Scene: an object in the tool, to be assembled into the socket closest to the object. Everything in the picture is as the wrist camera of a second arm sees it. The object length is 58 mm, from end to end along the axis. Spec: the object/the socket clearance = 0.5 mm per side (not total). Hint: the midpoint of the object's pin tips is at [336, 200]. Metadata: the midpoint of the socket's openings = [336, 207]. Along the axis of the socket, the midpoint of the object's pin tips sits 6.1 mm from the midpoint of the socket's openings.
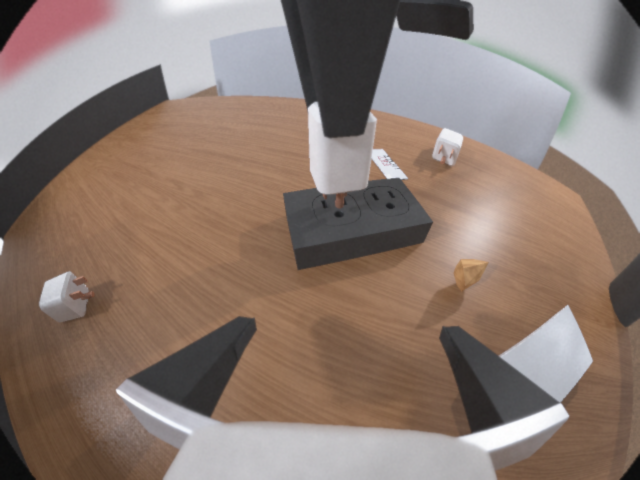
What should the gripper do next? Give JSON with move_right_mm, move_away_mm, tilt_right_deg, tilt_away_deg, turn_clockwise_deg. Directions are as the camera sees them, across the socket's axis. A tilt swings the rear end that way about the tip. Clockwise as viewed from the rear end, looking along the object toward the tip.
{"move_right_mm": 0.0, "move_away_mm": -0.1, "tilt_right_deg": 0, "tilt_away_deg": 0, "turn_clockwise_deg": 0}
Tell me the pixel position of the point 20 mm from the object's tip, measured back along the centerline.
[338, 172]
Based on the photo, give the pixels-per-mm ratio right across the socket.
1.6
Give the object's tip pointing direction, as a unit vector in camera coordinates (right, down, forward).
[-0.01, 0.65, 0.76]
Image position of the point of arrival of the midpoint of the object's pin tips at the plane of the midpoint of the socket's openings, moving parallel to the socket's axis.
[336, 207]
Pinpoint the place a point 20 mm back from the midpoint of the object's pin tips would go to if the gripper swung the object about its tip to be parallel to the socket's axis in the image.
[338, 172]
